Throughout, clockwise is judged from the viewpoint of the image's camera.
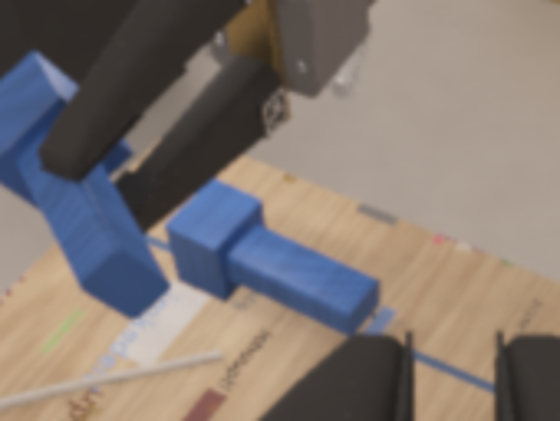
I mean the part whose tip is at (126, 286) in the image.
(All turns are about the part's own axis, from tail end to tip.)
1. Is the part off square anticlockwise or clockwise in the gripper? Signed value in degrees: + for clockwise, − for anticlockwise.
-29
